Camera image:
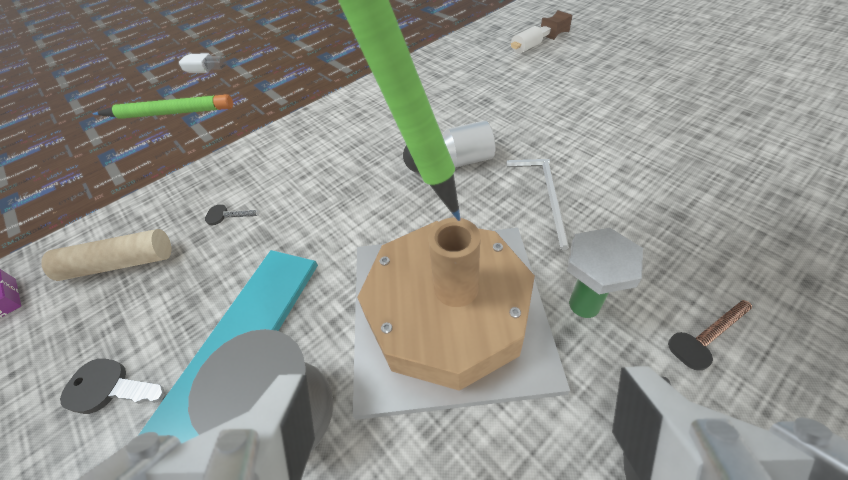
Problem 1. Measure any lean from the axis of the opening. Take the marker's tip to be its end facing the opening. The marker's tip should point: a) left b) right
a
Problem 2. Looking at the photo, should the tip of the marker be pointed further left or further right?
It should be pointed further left.
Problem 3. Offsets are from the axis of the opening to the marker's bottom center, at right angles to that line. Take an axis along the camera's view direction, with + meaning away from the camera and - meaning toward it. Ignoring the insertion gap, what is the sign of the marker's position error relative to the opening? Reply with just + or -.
+
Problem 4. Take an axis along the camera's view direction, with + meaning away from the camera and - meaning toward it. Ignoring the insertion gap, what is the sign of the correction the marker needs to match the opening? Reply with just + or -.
-
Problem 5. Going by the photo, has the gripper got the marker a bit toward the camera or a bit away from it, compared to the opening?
A bit away from the camera, 4 mm.
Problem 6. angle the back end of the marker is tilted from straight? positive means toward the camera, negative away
-7°
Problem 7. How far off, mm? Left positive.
-2 mm
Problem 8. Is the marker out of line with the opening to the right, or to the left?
right
